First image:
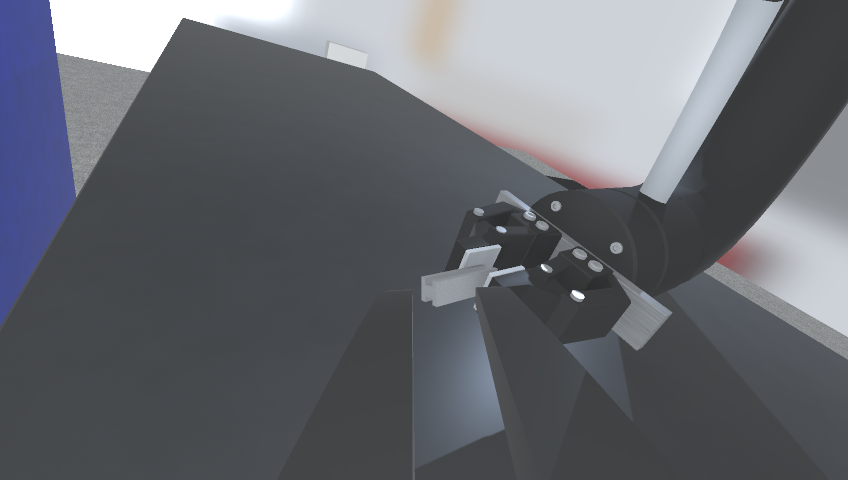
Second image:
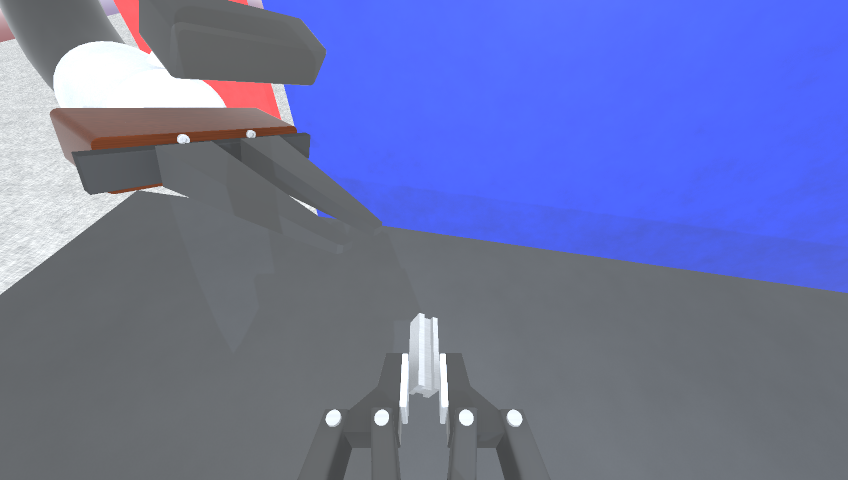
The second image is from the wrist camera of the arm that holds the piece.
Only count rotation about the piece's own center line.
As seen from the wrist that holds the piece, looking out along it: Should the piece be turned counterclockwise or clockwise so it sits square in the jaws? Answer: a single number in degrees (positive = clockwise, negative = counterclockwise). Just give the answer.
-28

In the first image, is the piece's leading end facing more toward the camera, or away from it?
toward
